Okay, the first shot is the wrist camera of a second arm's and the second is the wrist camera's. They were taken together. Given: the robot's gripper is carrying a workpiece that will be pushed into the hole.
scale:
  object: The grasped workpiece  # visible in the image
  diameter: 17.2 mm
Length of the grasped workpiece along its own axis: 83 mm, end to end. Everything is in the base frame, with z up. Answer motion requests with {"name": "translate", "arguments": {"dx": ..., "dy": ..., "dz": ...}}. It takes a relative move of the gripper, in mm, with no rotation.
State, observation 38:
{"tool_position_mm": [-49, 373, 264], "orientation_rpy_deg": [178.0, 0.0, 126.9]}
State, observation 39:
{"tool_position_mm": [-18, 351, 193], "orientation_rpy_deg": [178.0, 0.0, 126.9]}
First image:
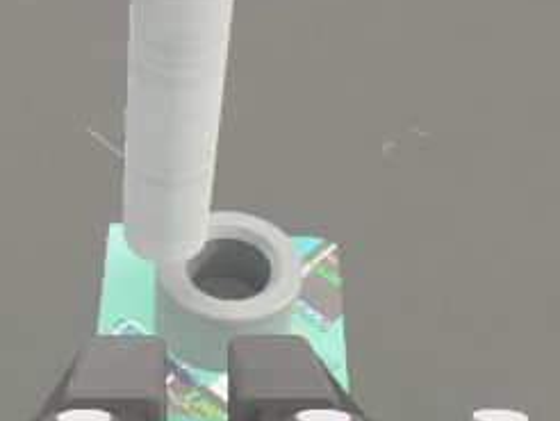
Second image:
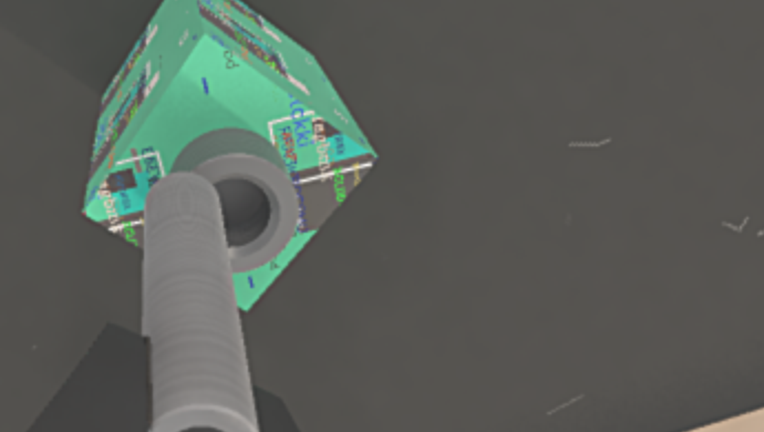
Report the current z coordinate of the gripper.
193 mm
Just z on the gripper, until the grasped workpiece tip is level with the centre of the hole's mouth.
{"name": "translate", "arguments": {"dx": 0, "dy": 0, "dz": -9}}
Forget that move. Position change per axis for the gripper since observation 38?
[31, -22, -71]
